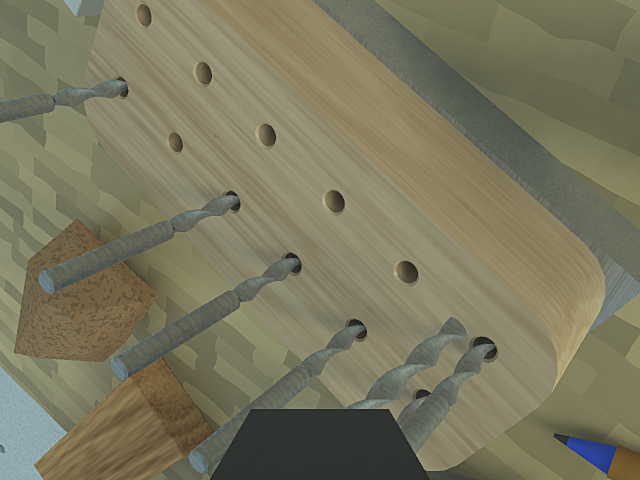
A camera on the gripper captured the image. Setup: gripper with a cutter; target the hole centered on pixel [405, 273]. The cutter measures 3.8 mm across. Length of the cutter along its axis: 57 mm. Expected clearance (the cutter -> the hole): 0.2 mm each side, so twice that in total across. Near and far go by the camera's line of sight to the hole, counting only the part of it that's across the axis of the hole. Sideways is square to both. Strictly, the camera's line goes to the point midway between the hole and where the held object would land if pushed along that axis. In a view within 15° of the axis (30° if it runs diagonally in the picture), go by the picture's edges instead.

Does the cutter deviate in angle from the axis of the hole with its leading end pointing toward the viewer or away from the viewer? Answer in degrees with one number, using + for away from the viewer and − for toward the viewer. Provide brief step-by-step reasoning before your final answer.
If it were straight, the cutter would be seen about 37° from end-on
It's seen about 39° from end-on
Its back end leans 39 - 37 = 2° away from the viewer, so its leading end points toward the viewer
So: -2

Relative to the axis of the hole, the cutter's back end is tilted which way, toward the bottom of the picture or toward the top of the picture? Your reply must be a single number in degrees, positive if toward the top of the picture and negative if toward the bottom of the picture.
3

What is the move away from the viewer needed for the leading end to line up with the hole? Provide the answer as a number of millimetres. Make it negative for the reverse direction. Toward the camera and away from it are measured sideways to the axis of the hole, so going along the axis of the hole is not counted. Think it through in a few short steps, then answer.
Leading end at (458, 326), hole at (405, 273)
Gap along the axis ≈ 9.2 mm
Pushed straight in, it lands at (482, 301)
Its miss has a component of 35.6 px toward the viewer
Scale that way ≈ 4.82 px/mm
Offset = 35.6 / 4.82 = 7.4 mm
So: 7.4
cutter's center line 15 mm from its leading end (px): (406, 373)
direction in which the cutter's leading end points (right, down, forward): [0.63, -0.32, 0.71]
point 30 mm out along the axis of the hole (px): (303, 355)
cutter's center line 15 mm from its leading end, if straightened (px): (412, 375)
